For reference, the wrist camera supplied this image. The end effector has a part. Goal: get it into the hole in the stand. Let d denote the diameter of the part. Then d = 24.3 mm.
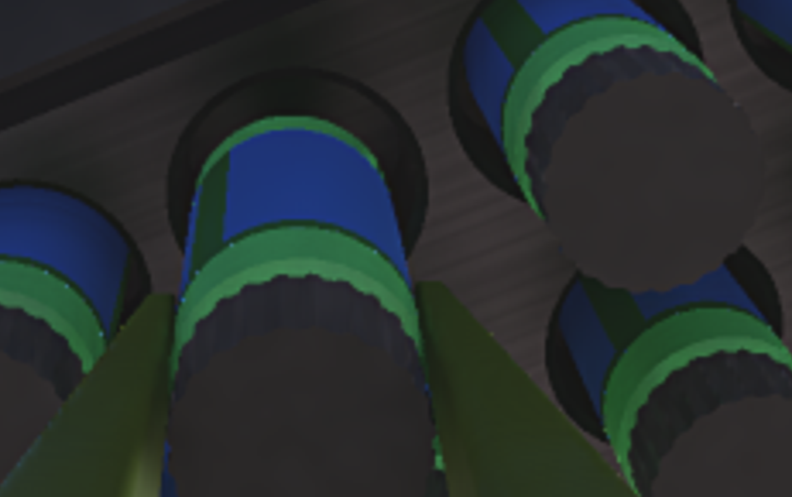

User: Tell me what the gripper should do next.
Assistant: It's lined up and straight, so guide it straight in.
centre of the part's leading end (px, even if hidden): [291, 205]
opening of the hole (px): [297, 195]
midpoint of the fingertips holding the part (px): [295, 305]
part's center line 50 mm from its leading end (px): [298, 377]
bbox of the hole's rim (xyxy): [178, 79, 416, 305]
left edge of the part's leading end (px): [210, 209]
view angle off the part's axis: 19°
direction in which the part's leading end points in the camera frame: [0.05, -0.29, 0.96]
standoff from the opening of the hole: 1.4 mm
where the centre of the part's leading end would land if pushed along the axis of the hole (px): [291, 202]
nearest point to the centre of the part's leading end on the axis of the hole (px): [297, 199]
